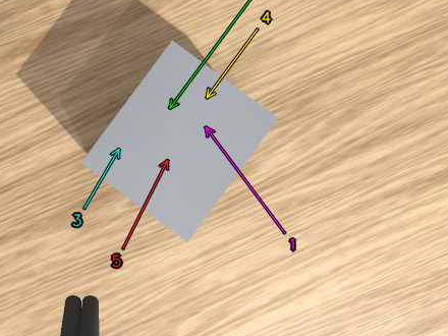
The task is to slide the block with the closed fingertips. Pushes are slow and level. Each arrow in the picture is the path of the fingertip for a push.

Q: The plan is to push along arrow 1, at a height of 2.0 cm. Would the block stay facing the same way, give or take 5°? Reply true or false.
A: false

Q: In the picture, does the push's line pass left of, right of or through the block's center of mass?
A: Right of it

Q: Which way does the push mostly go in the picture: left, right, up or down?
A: up

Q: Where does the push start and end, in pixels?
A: From [284, 233] to [205, 127]
